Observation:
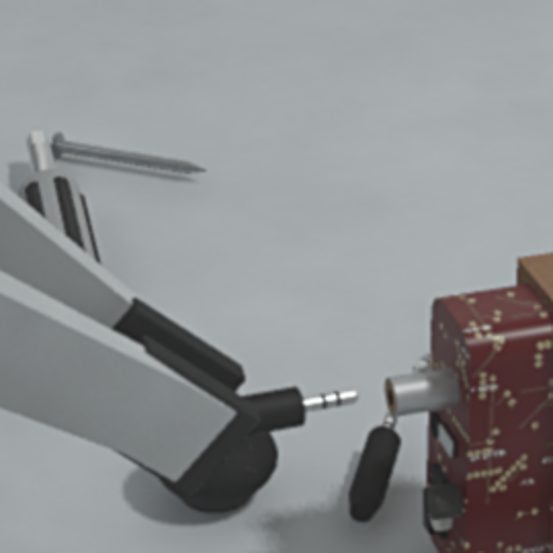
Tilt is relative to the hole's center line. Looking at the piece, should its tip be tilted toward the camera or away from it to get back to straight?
toward
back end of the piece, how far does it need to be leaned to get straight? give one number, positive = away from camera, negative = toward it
+6.2°
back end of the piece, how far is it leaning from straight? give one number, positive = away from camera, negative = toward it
-6.2°
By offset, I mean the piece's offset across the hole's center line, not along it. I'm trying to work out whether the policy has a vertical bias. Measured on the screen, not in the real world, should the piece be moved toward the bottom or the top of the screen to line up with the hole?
Bottom
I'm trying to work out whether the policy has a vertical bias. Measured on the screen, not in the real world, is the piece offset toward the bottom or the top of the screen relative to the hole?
Top
